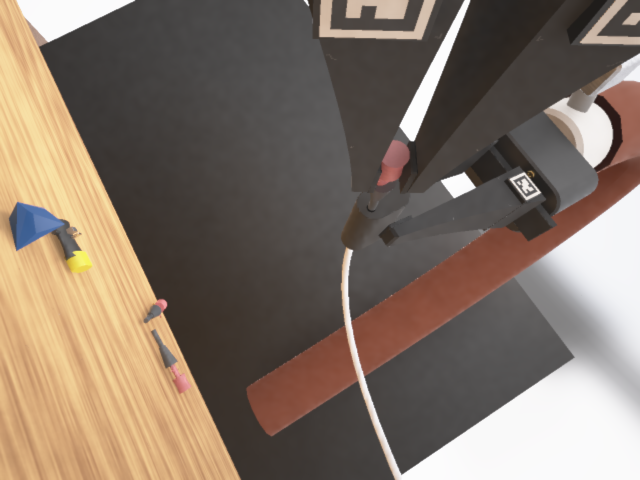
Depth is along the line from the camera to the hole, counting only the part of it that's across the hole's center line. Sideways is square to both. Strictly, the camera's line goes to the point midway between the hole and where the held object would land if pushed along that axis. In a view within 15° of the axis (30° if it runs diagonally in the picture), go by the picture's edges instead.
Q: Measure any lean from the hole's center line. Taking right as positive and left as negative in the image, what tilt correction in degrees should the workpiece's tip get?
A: -2°
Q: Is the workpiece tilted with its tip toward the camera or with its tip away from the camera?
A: It's tilted 7° with its tip away from the camera.
